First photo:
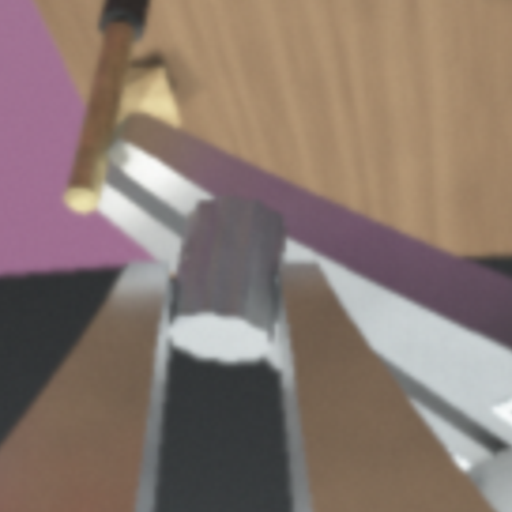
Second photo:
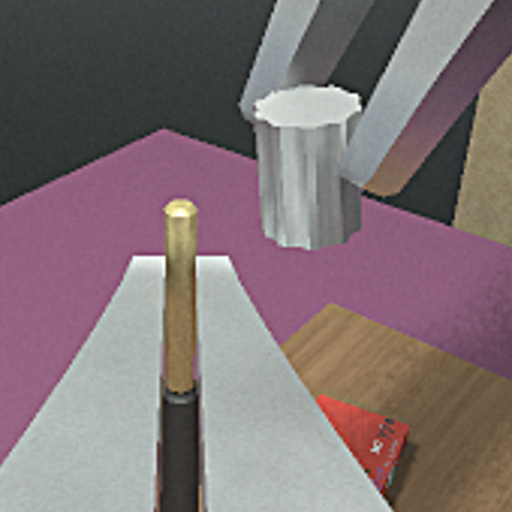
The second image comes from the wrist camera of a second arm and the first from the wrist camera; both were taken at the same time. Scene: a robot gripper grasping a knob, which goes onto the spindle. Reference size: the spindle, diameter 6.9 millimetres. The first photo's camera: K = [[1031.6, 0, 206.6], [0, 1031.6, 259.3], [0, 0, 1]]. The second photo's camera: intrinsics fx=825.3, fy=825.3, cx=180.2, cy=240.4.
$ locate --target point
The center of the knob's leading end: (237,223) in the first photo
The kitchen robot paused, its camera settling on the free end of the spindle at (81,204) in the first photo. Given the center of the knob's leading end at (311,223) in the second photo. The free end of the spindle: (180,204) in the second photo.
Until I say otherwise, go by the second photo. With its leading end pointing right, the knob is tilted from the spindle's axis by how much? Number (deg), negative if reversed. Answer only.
6.5
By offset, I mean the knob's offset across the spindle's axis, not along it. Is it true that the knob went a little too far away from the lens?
No
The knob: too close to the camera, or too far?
Too close
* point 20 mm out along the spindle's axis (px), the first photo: (61,290)
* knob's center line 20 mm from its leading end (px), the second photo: (307,123)
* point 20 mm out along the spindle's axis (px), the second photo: (181,114)
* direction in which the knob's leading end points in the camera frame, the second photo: [0.11, 0.85, 0.52]
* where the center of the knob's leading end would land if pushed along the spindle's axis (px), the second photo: (308,254)
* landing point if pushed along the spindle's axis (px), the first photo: (240,194)
